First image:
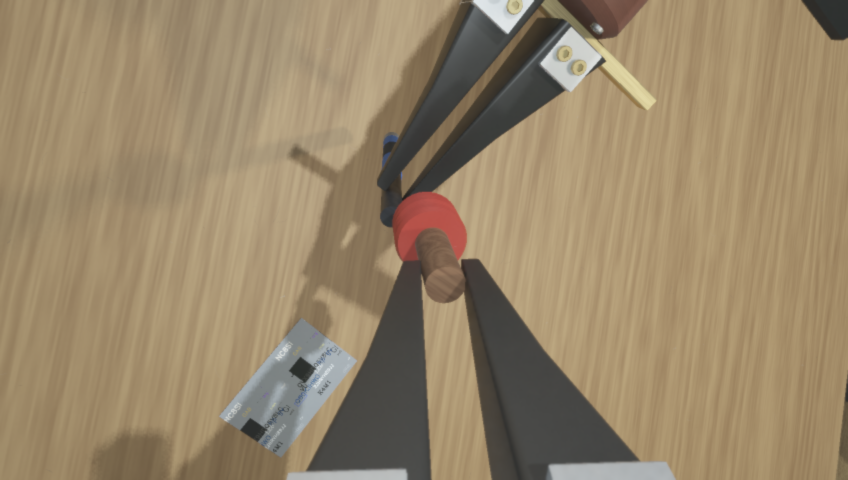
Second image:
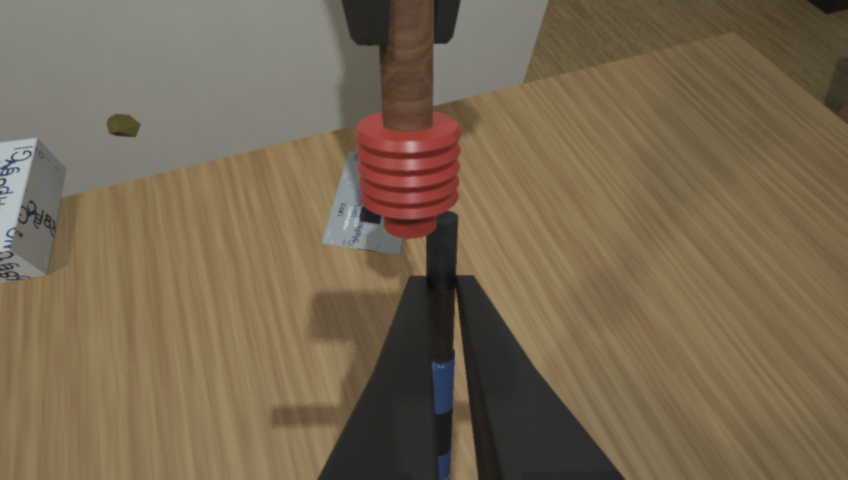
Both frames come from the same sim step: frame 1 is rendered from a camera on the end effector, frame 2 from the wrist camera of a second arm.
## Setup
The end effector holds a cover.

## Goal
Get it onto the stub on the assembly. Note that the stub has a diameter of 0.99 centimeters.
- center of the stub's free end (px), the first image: [391, 217]
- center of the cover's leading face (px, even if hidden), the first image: [422, 215]
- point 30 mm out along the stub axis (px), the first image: [391, 250]
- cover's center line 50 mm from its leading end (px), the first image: [440, 269]
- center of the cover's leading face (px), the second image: [410, 225]
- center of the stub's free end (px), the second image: [442, 216]
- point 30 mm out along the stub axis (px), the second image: [444, 117]
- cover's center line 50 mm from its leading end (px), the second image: [406, 33]
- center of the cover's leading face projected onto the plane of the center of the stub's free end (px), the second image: [410, 230]
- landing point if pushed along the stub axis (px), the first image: [422, 213]
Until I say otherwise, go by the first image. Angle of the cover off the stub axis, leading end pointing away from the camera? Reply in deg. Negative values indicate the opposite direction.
4
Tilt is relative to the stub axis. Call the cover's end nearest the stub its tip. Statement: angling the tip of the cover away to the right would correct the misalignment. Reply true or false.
true
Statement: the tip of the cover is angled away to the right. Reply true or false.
false
